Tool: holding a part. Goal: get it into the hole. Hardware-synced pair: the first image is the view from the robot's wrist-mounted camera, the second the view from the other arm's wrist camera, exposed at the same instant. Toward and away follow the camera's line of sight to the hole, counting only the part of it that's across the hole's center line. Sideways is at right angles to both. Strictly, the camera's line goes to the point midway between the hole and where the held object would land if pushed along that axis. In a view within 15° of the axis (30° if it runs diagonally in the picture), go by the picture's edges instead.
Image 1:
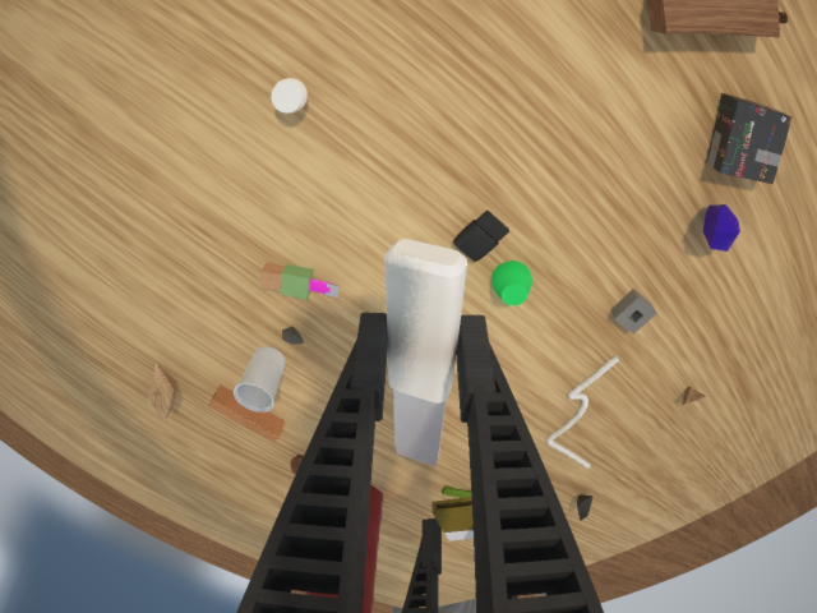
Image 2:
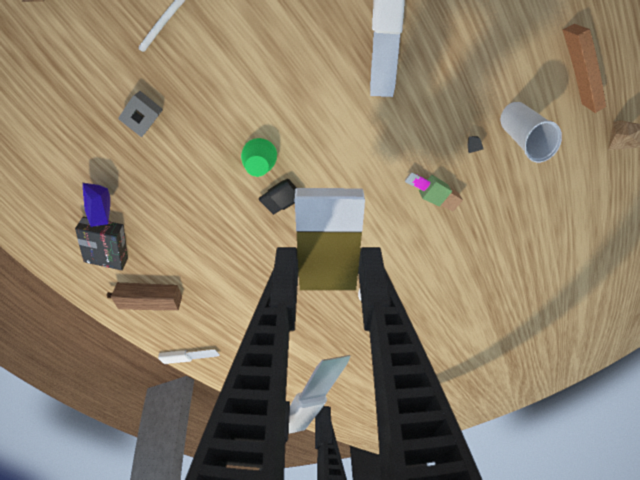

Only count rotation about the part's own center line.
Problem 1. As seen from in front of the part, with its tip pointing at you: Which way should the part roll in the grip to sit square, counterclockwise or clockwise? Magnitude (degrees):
21 deg clockwise
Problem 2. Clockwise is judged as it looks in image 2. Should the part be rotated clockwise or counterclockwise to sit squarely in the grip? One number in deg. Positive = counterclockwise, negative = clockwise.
-21
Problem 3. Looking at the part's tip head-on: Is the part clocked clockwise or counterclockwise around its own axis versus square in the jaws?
counterclockwise
